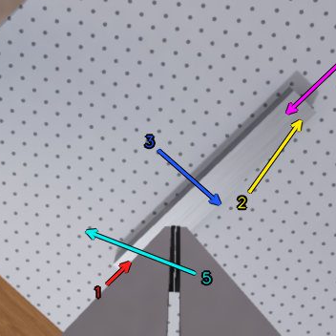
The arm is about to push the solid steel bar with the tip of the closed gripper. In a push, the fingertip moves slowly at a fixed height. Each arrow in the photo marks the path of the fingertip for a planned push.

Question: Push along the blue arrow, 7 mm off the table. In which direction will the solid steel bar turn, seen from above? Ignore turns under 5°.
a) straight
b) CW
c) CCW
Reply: c
